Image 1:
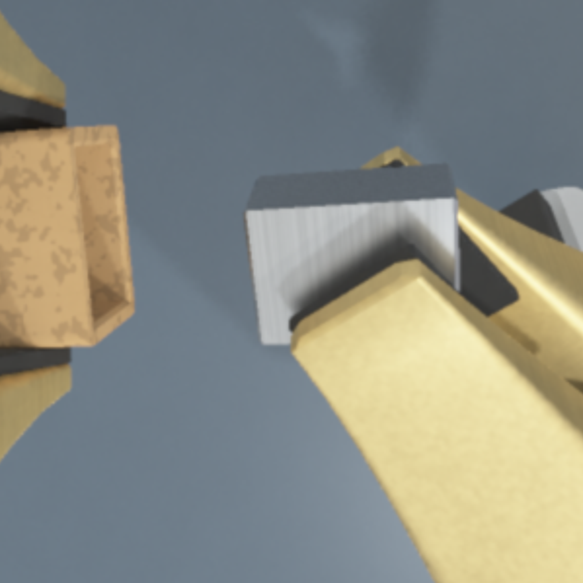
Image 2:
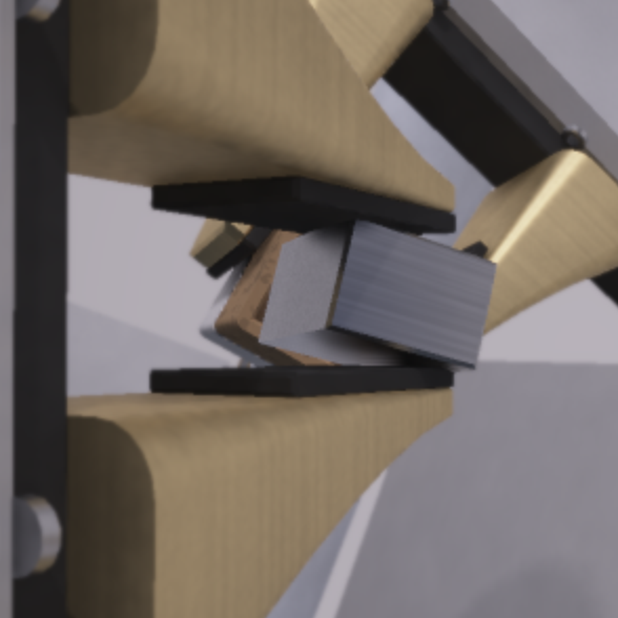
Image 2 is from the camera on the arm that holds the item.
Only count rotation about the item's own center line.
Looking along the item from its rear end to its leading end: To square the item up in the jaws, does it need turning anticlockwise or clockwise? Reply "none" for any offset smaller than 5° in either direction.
anticlockwise

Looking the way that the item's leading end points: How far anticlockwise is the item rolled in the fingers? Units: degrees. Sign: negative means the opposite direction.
-14

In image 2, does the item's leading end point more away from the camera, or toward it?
away
